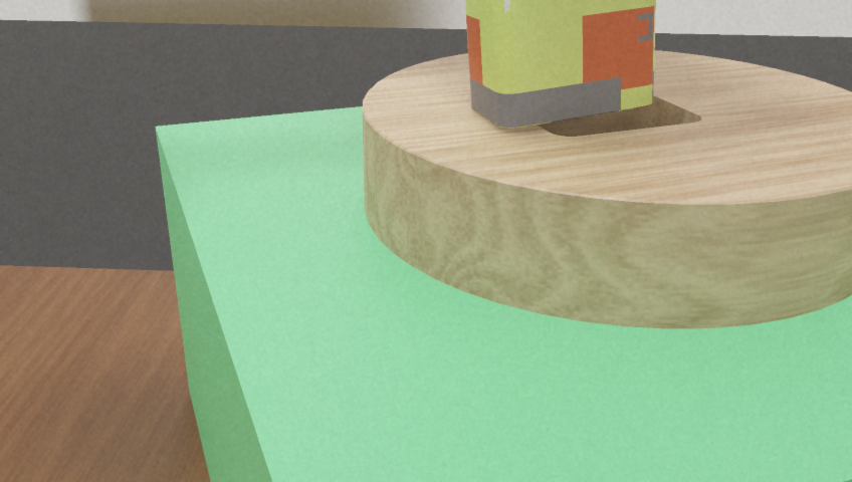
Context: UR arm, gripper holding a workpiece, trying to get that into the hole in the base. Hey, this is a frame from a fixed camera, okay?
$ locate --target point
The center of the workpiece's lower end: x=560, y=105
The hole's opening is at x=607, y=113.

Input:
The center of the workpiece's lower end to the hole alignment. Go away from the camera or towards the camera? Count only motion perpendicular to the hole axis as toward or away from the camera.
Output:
Away
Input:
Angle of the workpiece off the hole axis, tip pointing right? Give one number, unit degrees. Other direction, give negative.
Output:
5.4
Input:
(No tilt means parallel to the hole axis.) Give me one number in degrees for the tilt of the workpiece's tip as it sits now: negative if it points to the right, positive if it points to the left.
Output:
-5.4°
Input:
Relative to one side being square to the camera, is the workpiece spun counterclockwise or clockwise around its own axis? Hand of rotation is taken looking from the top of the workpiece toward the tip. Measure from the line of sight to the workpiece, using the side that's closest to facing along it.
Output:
Counterclockwise
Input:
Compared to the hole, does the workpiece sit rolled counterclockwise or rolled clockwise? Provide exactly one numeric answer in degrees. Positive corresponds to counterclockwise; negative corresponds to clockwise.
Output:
-3.7
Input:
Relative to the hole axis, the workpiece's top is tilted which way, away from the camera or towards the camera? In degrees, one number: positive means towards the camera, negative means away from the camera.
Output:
-0.6
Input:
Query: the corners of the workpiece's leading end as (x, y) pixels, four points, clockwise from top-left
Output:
x=466, y=106, x=609, y=83, x=660, y=104, x=504, y=130
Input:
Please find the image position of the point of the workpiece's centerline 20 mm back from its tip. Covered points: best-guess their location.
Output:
x=559, y=19
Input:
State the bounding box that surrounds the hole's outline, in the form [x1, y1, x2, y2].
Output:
[507, 92, 710, 138]
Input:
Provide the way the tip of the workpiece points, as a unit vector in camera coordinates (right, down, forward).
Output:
[0.08, 0.91, 0.40]
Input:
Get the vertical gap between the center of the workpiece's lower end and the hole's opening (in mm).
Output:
2.1 mm
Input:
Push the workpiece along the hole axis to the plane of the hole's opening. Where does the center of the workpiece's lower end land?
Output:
x=559, y=114
